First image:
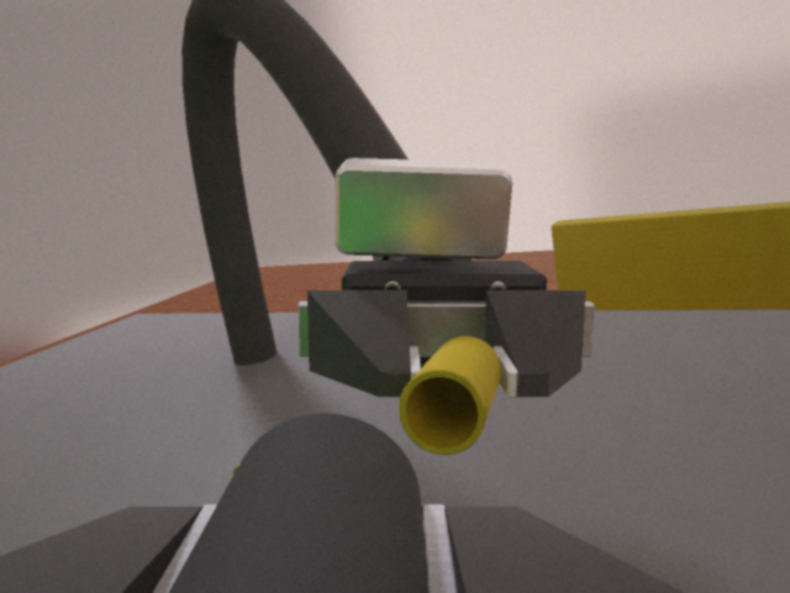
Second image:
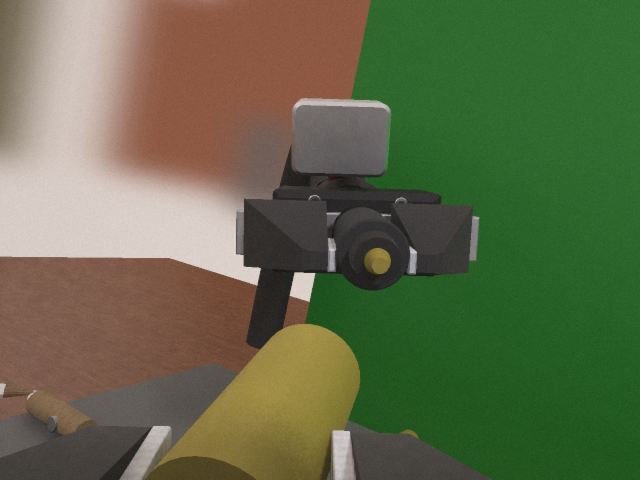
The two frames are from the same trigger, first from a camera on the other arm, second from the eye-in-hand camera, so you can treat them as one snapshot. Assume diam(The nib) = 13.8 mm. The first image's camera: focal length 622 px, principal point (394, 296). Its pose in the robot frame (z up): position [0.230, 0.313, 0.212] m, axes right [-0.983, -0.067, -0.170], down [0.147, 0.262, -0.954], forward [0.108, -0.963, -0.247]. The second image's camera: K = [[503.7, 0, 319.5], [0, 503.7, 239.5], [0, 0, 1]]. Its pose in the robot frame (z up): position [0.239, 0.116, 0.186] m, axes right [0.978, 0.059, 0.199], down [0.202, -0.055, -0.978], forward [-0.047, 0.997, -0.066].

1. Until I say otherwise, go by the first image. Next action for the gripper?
Tilt the grasped cap's tail end 14 degrees to the left and 4 degrees nearer to the camera, pivoting on its leading end. Shift the grasped cap 16.3 mm to the left and 11.5 mm nearer to the camera. Then slide it straight on.
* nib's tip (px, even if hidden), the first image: (339, 443)
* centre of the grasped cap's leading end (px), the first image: (441, 412)
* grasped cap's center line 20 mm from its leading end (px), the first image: (456, 387)
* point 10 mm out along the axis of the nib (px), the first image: (345, 415)
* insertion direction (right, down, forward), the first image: [0.00, 0.18, -0.98]
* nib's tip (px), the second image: (380, 265)
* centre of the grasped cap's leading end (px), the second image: (309, 372)
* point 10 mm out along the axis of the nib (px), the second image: (385, 274)
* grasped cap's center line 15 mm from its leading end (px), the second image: (281, 418)
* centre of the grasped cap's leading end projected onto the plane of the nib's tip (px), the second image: (312, 307)
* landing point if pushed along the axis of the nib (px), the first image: (463, 520)
